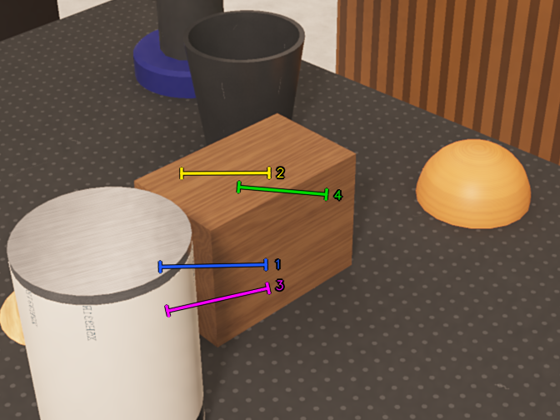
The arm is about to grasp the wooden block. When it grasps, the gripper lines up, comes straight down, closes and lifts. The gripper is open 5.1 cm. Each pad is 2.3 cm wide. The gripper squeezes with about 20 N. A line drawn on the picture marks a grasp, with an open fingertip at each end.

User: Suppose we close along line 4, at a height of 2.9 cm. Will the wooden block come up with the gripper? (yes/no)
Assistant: no
